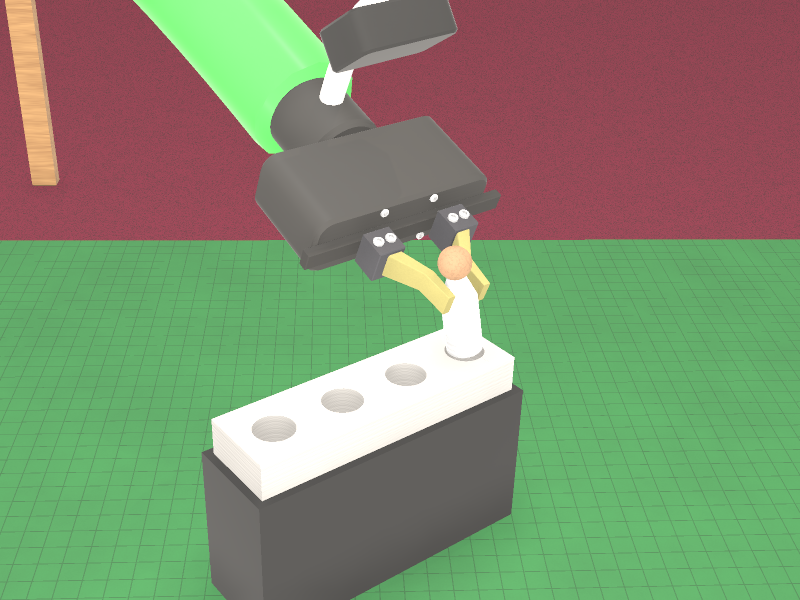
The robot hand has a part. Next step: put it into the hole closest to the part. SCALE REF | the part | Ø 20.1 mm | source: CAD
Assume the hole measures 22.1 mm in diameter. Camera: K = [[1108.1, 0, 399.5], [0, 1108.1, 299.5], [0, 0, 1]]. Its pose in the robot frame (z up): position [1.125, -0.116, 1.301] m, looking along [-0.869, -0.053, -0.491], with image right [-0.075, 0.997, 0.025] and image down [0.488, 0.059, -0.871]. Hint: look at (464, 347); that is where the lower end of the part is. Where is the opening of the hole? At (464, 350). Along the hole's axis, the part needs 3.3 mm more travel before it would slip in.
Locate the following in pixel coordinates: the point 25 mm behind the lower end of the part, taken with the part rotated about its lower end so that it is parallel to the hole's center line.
(467, 307)

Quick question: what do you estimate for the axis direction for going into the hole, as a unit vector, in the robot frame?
[0.00, 0.00, -1.00]

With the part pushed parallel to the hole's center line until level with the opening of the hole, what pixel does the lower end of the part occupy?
(464, 352)

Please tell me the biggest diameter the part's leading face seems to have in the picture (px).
35

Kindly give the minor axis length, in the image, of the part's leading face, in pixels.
22

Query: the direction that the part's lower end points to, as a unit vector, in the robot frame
[-0.12, 0.14, -0.98]

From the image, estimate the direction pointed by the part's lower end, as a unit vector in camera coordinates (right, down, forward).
[0.12, 0.80, 0.58]

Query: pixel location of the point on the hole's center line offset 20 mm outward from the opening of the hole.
(466, 319)

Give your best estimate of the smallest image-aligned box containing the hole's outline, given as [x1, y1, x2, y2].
[444, 339, 484, 361]

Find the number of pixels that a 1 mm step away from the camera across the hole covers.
1.0

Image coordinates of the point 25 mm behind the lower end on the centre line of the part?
(460, 310)

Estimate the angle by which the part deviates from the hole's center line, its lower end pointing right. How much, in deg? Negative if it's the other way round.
8

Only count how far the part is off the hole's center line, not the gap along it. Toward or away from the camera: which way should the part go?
Away from the camera

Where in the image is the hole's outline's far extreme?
(465, 340)

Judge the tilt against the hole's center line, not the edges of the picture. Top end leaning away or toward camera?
toward

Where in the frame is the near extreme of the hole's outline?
(463, 361)
